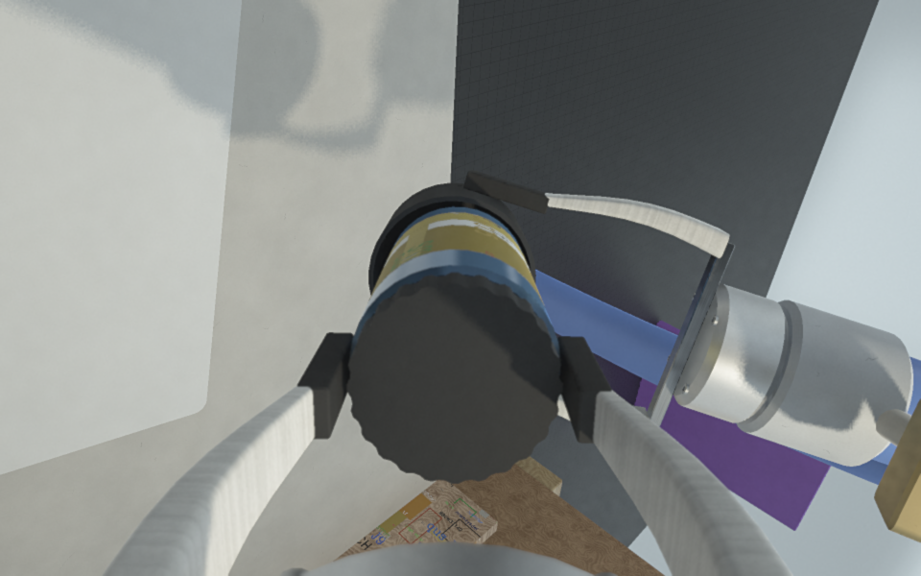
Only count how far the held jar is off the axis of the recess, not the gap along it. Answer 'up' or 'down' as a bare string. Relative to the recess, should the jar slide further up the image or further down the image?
down

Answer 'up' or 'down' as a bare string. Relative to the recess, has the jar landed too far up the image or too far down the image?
up

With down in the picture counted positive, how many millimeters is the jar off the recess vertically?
-2.6 mm

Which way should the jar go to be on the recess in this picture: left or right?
left

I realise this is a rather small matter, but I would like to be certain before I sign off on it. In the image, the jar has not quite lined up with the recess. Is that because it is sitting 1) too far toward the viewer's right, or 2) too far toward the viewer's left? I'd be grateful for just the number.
1

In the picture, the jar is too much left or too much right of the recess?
Too much right
